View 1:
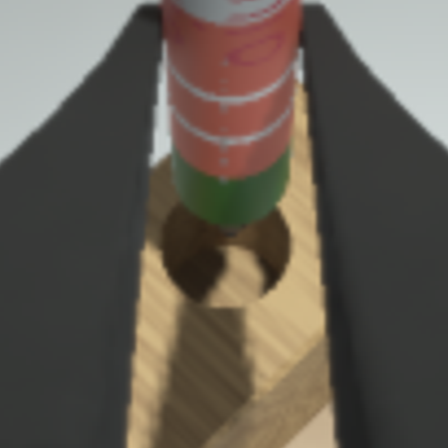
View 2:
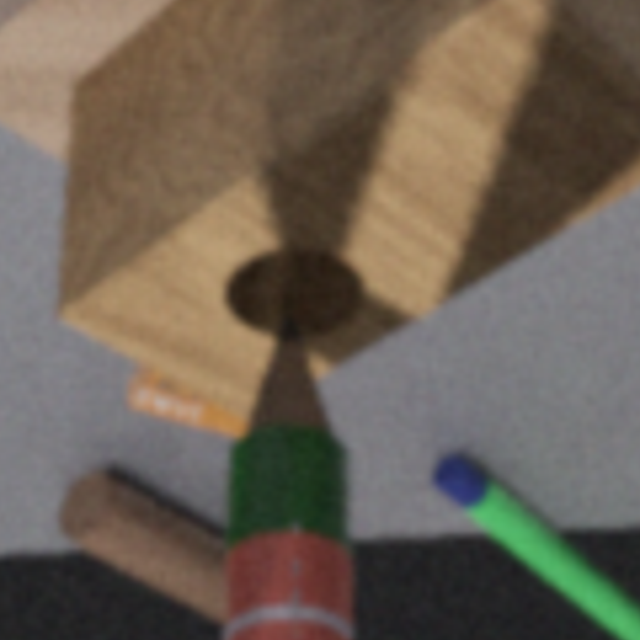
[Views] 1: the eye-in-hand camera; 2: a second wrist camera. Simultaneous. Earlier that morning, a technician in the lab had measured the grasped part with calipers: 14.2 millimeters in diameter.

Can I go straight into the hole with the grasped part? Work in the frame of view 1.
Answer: Yes. It's lined up and straight, so guide it straight in.
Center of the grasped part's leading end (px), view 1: (231, 232)
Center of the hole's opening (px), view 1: (225, 244)
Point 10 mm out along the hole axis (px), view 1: (225, 215)
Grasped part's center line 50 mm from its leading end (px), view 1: (231, 57)
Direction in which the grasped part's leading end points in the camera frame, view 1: [0.00, 0.49, 0.87]
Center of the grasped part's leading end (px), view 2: (288, 319)
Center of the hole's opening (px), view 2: (295, 295)
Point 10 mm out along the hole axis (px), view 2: (295, 362)
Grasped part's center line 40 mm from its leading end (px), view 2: (288, 610)
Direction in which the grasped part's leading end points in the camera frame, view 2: [0.00, -0.91, 0.42]
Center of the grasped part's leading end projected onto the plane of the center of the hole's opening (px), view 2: (288, 296)
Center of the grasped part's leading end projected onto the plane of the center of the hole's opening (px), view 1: (231, 242)

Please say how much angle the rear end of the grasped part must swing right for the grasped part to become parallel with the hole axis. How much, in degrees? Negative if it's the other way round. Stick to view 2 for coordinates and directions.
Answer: 0
